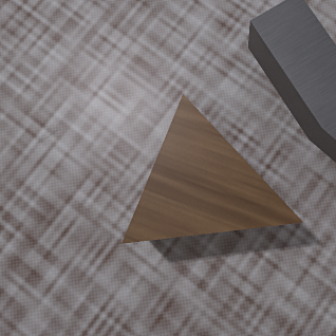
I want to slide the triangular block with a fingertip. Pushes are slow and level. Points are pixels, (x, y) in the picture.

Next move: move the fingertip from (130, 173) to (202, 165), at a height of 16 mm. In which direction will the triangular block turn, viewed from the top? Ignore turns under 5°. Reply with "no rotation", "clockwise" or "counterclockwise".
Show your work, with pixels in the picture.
In the picture, it goes mostly right.
The center of mass is at (206, 186).
The push's line passes above the center of mass.
Pushing right, above the center of mass, turns it clockwise.
Answer: clockwise
